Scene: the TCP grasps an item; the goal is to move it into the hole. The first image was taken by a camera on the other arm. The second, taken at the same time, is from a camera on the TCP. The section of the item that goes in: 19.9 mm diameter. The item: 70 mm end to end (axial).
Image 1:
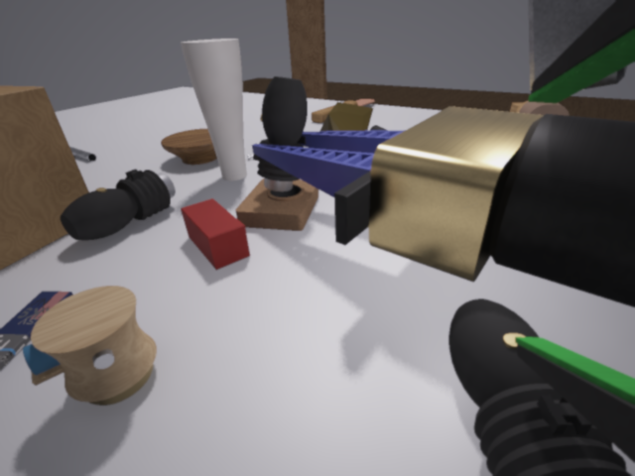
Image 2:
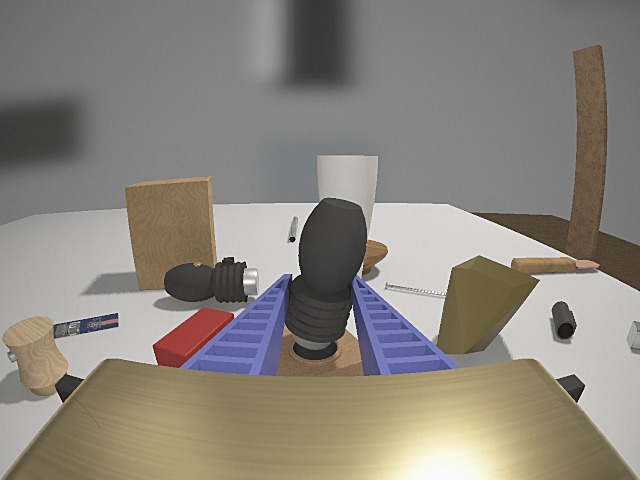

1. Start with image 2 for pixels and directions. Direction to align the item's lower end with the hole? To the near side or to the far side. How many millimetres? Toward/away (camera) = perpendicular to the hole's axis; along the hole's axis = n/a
5 mm to the near side

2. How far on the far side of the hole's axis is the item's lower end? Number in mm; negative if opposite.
5

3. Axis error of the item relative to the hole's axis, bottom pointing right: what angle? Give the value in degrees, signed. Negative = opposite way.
-11
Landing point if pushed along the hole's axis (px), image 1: (278, 189)
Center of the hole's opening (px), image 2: (315, 347)
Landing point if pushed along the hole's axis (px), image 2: (311, 341)
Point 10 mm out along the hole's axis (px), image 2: (315, 330)
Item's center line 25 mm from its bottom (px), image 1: (281, 151)
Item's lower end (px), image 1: (278, 186)
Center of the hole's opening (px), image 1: (285, 190)
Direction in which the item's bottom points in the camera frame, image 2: [-0.19, 0.92, 0.33]
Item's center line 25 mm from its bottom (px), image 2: (321, 295)
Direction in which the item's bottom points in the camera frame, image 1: [-0.13, 0.89, 0.44]
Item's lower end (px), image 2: (311, 337)

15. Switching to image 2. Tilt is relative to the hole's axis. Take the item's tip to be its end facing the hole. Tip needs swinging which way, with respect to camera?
Toward the camera.

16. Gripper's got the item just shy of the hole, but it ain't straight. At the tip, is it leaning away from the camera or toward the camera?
Away
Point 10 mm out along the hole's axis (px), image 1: (284, 177)

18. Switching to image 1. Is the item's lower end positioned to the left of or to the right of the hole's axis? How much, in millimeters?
5 mm left

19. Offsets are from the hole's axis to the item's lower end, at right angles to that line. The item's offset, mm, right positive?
-5 mm

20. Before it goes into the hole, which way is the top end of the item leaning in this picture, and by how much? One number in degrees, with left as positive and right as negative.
-11°
